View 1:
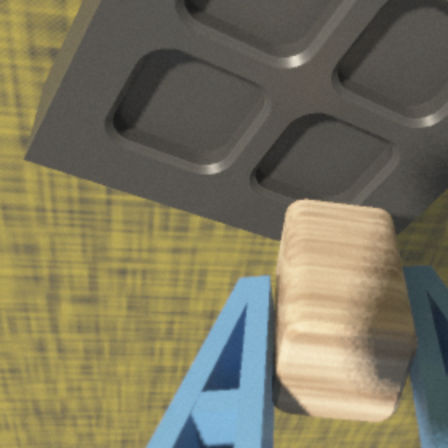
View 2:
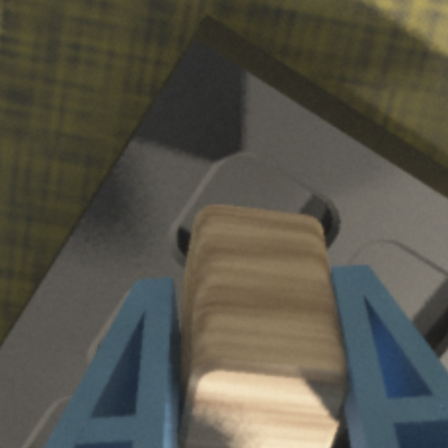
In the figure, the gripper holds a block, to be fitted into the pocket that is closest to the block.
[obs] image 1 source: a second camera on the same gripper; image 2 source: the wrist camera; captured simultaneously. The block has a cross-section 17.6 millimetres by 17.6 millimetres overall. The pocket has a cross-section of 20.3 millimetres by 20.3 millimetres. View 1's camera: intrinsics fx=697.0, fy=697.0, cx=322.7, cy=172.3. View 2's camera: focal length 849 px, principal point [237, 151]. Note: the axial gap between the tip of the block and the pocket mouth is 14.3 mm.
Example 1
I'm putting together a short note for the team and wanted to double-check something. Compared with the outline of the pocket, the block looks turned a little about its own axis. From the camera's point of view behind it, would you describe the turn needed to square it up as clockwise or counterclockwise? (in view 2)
Clockwise

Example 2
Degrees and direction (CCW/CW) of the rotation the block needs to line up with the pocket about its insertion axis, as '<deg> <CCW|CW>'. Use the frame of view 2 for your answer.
23 CW

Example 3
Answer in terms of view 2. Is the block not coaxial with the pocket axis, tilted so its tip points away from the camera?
no

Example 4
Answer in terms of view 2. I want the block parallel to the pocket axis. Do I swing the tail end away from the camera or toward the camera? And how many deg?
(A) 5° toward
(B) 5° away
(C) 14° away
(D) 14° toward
D

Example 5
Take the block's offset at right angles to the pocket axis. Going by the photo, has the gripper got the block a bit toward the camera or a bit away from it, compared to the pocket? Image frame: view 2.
A bit toward the camera, 3.1 mm.

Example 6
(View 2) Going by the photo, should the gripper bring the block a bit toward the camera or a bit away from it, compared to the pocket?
A bit away from the camera, 3.1 mm.

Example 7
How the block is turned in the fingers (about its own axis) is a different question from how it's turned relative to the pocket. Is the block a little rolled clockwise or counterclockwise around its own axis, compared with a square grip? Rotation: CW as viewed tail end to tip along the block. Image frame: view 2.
clockwise

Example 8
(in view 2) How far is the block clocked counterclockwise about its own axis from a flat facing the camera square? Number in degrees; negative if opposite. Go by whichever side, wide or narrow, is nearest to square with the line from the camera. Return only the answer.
-13

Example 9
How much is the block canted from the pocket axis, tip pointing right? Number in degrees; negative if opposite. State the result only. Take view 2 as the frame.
-5

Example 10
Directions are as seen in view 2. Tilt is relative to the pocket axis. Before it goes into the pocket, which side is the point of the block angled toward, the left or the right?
It's angled toward the left.
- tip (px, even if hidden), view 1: [333, 243]
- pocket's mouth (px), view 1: [324, 169]
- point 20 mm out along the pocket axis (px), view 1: [337, 259]
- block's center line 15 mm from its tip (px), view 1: [337, 306]
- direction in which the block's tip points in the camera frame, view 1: [-0.03, -0.53, 0.85]
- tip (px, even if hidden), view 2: [250, 255]
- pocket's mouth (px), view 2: [253, 232]
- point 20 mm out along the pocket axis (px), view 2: [249, 295]
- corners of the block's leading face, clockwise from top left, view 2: [203, 203], [318, 217], [294, 303], [186, 291]
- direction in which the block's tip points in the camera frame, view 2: [-0.03, -0.55, 0.83]
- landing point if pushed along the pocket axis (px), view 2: [253, 214]
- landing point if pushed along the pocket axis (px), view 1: [324, 181]

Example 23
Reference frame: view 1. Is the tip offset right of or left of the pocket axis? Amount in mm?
0.3 mm left
